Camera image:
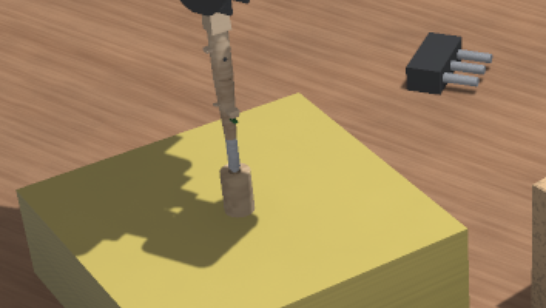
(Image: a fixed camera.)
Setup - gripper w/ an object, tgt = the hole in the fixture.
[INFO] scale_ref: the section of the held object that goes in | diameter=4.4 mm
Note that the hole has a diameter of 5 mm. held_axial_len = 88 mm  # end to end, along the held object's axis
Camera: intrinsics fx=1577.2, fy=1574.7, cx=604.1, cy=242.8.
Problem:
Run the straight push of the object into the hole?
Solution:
Yes. It's lined up and straight, so guide it straight in.
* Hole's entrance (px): (234,170)
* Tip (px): (235,170)
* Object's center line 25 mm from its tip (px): (228,114)
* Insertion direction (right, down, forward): [-0.03, 0.81, 0.59]
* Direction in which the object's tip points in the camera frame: [-0.03, 0.81, 0.59]
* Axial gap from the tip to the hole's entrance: 0.2 mm
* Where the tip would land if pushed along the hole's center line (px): (235,170)
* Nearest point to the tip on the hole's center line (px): (234,170)
